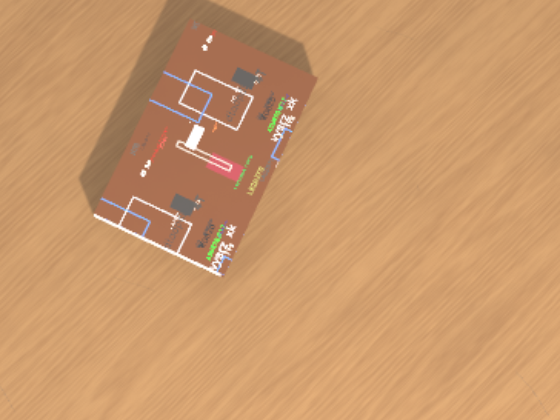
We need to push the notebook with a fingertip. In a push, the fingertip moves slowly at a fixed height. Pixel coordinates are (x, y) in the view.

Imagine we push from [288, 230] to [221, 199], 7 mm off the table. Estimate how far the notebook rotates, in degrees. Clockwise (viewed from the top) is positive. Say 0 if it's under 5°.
14
